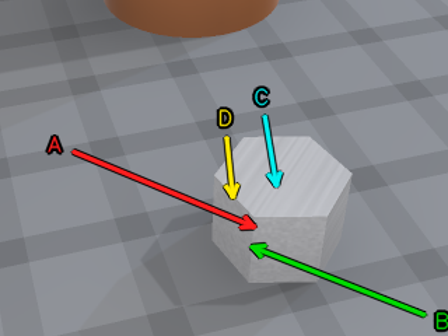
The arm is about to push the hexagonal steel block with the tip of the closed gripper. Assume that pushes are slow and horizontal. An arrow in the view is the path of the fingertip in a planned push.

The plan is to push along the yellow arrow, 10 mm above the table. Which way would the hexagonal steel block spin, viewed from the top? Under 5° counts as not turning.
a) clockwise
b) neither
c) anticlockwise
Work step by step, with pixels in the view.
The push goes from (226, 138) to (232, 196).
In the view, it goes mostly down.
The center of mass is at (279, 208). Projected to the push's height, it's at (278, 214).
The push's line passes left of the center of mass.
Pushing down, left of the center of mass, turns it counterclockwise.
Answer: c
